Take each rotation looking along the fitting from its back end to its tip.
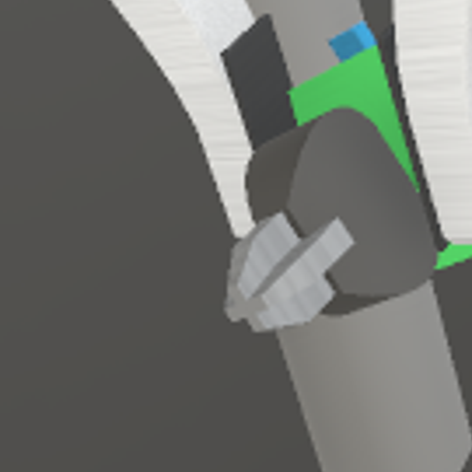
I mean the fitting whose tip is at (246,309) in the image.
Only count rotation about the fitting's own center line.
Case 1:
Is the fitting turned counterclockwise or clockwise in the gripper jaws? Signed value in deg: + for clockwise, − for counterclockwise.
21
